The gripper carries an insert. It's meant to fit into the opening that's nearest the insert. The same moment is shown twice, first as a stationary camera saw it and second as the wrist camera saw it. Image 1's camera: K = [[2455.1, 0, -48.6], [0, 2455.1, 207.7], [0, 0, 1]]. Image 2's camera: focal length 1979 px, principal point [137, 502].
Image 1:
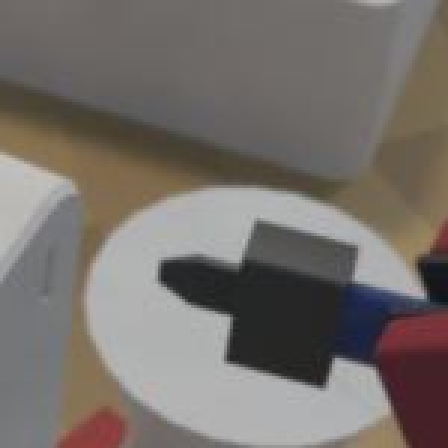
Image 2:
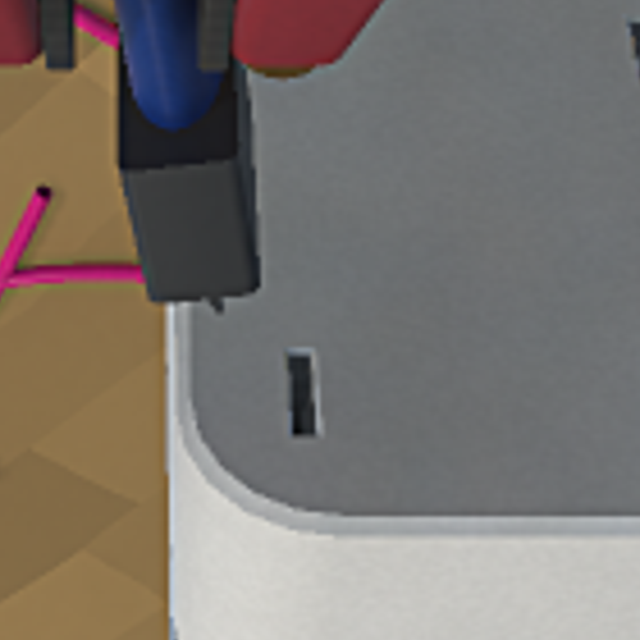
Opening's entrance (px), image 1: [49, 273]
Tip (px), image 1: [158, 270]
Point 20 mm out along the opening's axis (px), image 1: [216, 342]
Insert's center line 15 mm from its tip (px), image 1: [291, 305]
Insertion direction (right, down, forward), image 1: [-0.88, -0.36, 0.30]
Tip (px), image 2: [219, 295]
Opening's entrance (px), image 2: [302, 391]
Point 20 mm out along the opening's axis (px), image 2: [323, 190]
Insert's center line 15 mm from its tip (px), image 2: [188, 133]
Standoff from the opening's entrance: 10.3 mm
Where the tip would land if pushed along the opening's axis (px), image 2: [214, 392]
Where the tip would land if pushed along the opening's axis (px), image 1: [74, 236]
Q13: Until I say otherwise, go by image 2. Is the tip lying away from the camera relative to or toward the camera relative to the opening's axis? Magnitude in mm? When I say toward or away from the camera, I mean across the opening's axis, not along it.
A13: Toward, 0.7 mm
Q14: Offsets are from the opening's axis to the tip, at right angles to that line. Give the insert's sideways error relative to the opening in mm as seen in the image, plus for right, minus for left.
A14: -6.3 mm
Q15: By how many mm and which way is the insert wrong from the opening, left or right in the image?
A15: 6.3 mm left
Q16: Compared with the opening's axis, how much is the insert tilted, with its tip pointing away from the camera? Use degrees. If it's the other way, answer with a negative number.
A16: 1.4
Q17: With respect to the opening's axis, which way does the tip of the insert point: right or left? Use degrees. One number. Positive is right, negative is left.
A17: 9.0
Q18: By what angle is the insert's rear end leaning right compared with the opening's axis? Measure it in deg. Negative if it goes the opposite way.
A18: -9.0
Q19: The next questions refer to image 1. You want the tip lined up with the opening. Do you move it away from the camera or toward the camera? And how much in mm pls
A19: Toward, 4.1 mm
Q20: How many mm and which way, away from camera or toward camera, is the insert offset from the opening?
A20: 4.1 mm away from the camera.
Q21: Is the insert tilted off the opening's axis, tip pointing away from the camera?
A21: No
